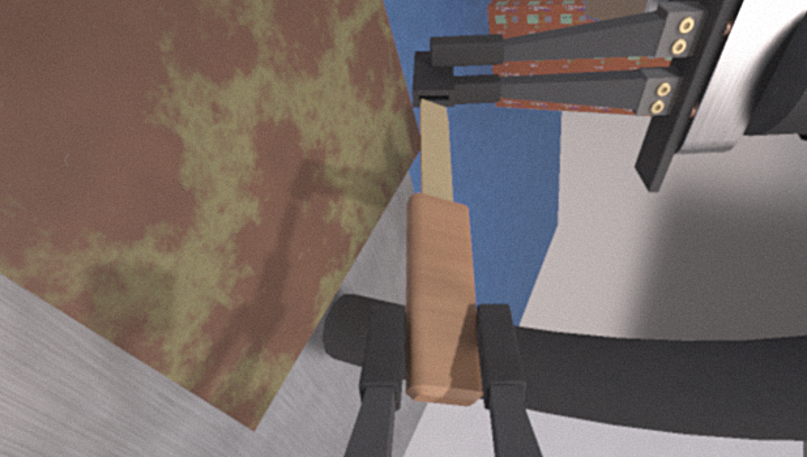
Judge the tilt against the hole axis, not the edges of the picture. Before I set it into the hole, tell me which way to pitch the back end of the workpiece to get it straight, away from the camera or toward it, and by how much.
Toward the camera by 11°
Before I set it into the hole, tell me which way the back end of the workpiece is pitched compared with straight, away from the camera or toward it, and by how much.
Away from the camera by 11°
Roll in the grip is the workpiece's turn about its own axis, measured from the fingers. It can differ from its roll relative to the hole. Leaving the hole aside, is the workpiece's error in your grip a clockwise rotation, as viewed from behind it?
Yes
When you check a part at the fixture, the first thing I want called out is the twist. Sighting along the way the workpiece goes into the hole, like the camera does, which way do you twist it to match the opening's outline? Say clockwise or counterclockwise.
counterclockwise
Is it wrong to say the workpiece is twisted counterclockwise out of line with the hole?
Yes
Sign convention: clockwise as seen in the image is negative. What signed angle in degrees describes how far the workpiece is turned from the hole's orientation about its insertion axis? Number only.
-24
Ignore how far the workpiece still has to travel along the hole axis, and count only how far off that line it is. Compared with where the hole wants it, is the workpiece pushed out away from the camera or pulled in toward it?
Pulled in
